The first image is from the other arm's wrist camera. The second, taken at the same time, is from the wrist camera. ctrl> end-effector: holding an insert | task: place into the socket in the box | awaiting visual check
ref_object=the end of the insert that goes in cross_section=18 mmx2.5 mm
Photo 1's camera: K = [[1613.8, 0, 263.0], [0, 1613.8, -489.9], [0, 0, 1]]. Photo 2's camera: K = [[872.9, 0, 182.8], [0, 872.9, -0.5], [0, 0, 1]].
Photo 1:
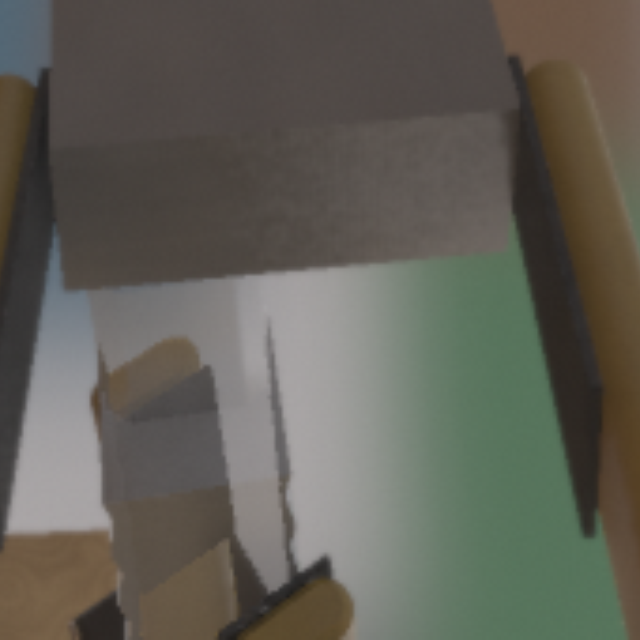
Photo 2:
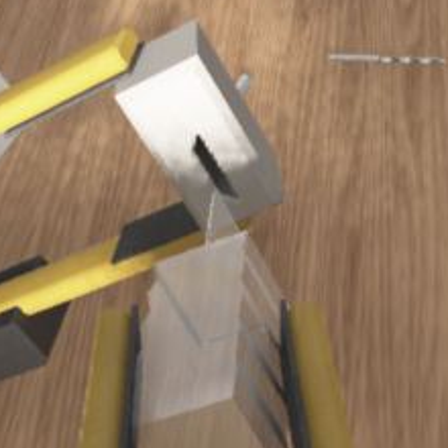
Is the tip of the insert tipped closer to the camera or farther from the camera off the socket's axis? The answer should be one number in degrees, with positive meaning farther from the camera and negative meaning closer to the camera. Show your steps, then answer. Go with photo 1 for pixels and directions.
Tip at [173, 275]
50 mm back along its center line: [212, 584]
If it were straight, that would be at [187, 543]
The difference has a component of 44.5 px closer to the camera
At about 9.13 px/mm, that's 44.5 / 9.13 = 4.9 mm
Its tail end leans asin(4.9 / 50) = 6° that way, so its tip points farther from the camera
=> +6

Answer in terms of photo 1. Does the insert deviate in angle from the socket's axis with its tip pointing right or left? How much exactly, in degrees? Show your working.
Tip at [173, 275]
50 mm back along its center line: [212, 584]
If it were straight, that would be at [187, 543]
The difference has a component of 24.4 px right
At about 8.62 px/mm, that's 24.4 / 8.62 = 2.8 mm
Its tail end leans asin(2.8 / 50) = 3° that way, so its tip points left
=> Left, 3 deg

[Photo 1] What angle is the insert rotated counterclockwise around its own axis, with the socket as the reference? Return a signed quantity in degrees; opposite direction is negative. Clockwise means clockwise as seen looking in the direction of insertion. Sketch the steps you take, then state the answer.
Across its tip, its midline runs from [92, 287] to [253, 263]
Matched to the socket, that would run from [92, 285] to [253, 265]
So it's rolled about 2° clockwise
=> -2

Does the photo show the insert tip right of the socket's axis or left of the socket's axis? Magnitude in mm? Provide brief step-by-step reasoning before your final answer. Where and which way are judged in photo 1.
Tip at [173, 275], socket at [230, 195]
Gap along the axis ≈ 12.1 mm
Pushed straight in, it lands at [169, 198]
Its miss has a component of 61.0 px left
Scale that way ≈ 10.16 px/mm
Offset = 61.0 / 10.16 = 6.0 mm
=> Left, 6.0 mm
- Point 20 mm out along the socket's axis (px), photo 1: [233, 320]
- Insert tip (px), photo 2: [229, 223]
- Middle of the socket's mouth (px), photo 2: [213, 170]
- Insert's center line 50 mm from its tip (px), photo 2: [209, 419]
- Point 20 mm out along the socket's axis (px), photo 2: [216, 226]
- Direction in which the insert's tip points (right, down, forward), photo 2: [0.11, -0.37, 0.92]
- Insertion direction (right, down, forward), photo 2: [0.00, -0.37, 0.93]
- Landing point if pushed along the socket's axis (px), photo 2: [226, 190]

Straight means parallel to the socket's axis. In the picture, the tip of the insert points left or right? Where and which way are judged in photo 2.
right

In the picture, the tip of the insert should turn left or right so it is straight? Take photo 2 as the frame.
left
